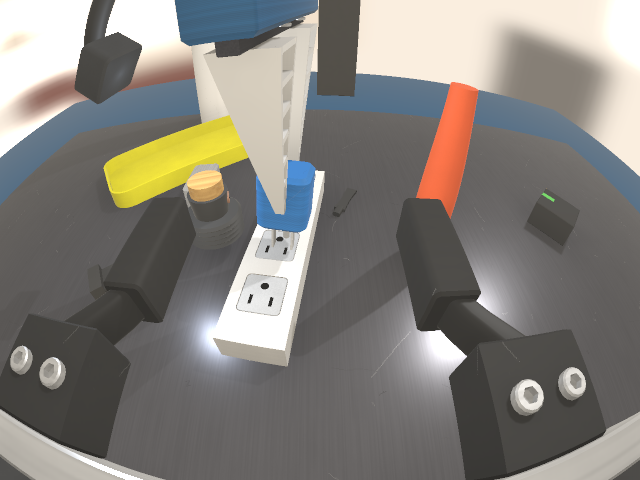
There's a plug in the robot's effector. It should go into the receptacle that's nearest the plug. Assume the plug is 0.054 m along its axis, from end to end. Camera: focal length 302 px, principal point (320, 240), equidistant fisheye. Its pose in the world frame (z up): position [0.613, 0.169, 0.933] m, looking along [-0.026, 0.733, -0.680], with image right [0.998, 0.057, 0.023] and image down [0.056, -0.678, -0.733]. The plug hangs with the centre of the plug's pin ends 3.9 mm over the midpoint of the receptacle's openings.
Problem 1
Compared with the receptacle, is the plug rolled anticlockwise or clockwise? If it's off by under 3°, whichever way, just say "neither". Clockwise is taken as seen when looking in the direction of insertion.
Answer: neither
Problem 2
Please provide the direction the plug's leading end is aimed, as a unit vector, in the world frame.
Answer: [-0.06, -0.13, -0.99]
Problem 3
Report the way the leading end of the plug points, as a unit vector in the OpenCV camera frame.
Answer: [-0.09, 0.81, 0.58]
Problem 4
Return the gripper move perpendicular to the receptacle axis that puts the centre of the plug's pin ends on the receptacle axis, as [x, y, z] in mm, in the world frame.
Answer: [-4.8, 0.7, 0.0]
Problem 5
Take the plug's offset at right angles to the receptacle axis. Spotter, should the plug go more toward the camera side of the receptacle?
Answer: No
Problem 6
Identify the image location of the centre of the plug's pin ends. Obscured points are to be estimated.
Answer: (284, 241)
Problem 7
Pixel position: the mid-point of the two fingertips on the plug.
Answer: (287, 191)
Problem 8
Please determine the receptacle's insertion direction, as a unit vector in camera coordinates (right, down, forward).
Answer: [-0.02, 0.73, 0.68]
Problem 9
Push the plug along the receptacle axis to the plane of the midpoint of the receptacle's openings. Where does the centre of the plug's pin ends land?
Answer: (284, 245)
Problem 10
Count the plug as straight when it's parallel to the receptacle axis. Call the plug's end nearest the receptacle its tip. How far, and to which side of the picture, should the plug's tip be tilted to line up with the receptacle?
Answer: 5° to the right
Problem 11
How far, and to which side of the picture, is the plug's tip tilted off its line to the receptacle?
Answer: 5° to the left
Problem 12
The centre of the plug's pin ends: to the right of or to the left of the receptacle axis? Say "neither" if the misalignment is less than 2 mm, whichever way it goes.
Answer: right
